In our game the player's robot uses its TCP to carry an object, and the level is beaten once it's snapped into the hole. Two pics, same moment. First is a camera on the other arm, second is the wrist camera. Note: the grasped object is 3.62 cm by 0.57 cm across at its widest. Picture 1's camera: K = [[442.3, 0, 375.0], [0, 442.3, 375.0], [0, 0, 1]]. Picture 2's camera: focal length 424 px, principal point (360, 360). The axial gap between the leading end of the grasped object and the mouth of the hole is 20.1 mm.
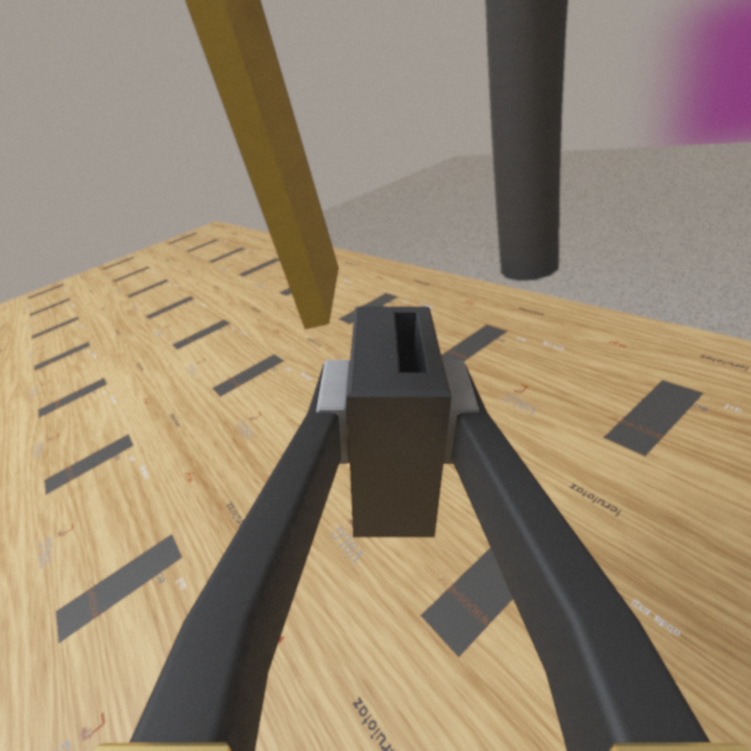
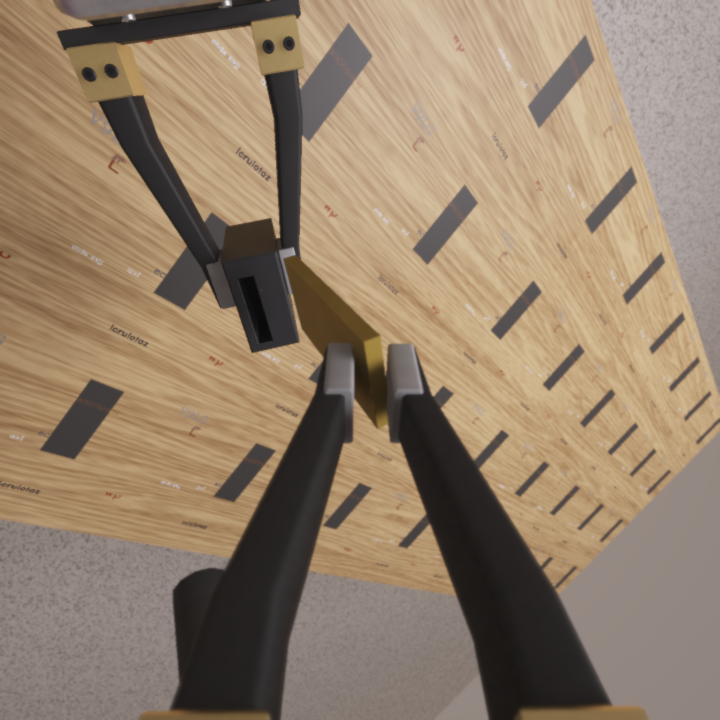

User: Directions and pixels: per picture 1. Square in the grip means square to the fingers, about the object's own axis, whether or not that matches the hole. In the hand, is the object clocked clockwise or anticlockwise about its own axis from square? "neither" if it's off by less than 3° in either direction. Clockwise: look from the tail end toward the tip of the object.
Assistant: Anticlockwise
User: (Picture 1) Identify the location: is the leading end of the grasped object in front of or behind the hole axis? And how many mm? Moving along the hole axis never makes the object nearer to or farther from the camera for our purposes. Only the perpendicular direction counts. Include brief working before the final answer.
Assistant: Picture 1: tip at (324, 295), hole at (409, 337)
Picture 2: tip at (298, 293), hole at (256, 312)
Let g be the gap along the axis, d the offset away from picture 1's camera, and s the offset to the right in picture 1
s ≈ -23.4 mm
In picture 1 it looks 9.8 mm out along the axis: 0.88 g + 0.48 d + 0.05 s = 9.8
In picture 2 it looks -8.4 mm out along the axis: 0.45 g + 0.86 d + 0.22 s = -8.4
Solving: g = 20.3 mm, d = -14.4 mm
=> In front, 14.4 mm
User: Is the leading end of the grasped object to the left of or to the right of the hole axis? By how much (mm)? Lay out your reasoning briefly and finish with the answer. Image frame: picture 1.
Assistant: Tip at (324, 295), hole at (409, 337)
Gap along the axis ≈ 20.1 mm
Pushed straight in, it lands at (328, 362)
Its miss has a component of 80.3 px to the left
Scale that way ≈ 3.43 px/mm
Offset = 80.3 / 3.43 = 23.4 mm
=> Left, 23.4 mm
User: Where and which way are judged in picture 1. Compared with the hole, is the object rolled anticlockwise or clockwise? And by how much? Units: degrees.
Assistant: Anticlockwise, 1°
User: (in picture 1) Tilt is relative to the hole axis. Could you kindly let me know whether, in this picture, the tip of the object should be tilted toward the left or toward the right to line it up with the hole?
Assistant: The tip should be tilted toward the left.
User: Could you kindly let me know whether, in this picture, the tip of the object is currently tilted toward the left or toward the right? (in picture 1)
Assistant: The tip is tilted toward the right.
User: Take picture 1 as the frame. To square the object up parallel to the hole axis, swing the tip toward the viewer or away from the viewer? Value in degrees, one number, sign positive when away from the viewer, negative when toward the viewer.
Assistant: 1
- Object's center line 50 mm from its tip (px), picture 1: (248, 59)
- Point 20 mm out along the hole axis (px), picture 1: (412, 274)
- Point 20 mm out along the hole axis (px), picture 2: (256, 331)
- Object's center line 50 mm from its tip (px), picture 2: (342, 343)
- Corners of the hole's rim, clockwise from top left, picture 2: (237, 279), (253, 276), (272, 341), (258, 344)
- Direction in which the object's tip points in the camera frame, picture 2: [-0.43, -0.49, 0.76]
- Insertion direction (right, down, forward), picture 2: [-0.21, -0.55, 0.81]
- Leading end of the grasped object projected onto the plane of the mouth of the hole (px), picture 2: (294, 276)
